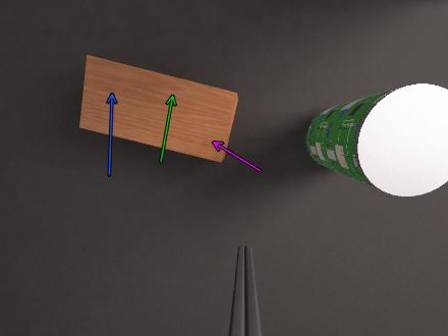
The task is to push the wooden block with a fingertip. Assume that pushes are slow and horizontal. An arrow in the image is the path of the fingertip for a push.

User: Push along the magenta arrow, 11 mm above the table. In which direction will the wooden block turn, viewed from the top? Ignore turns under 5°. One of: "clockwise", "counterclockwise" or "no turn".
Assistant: no turn
